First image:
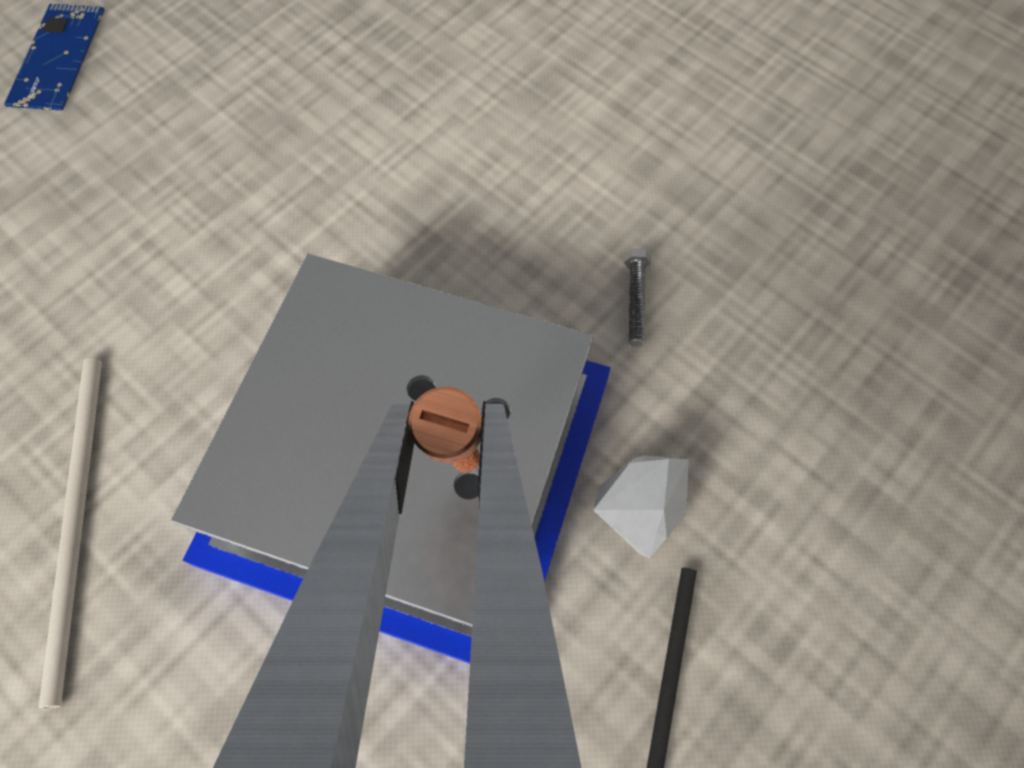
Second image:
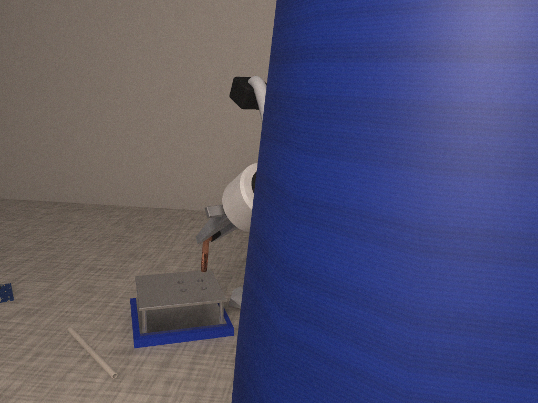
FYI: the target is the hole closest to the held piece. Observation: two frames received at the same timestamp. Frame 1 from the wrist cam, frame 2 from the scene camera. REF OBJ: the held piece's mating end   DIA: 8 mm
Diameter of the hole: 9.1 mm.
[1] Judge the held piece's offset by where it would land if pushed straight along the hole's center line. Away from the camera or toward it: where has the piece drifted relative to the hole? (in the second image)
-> Away from it
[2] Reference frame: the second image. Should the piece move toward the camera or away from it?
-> toward
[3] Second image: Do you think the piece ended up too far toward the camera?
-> No
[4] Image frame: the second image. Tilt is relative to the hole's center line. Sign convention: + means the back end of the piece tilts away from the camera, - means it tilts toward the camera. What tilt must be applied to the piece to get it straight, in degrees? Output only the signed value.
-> +9
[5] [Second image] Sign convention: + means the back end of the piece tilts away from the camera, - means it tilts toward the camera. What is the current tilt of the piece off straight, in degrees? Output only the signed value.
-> -9
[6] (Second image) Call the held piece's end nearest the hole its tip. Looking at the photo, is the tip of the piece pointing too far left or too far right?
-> It's pointing too far left.
